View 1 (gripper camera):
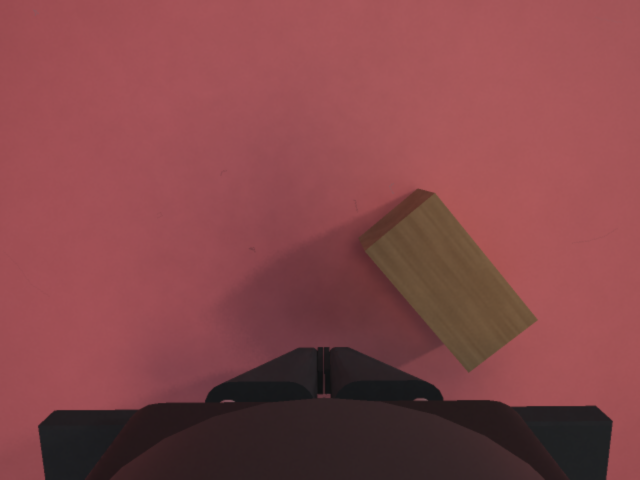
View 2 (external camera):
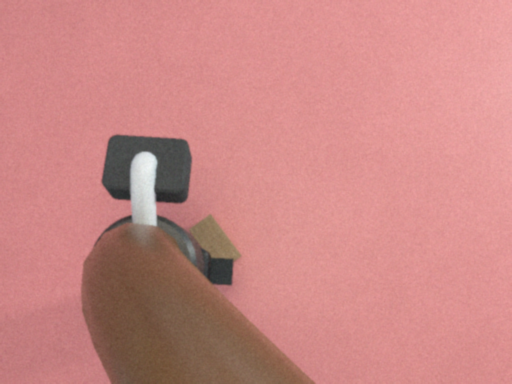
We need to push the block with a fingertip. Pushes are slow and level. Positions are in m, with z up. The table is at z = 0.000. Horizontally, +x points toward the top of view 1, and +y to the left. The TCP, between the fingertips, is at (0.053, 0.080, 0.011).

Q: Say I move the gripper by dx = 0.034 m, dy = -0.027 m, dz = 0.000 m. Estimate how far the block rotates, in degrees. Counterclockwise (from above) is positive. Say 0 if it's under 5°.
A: -47
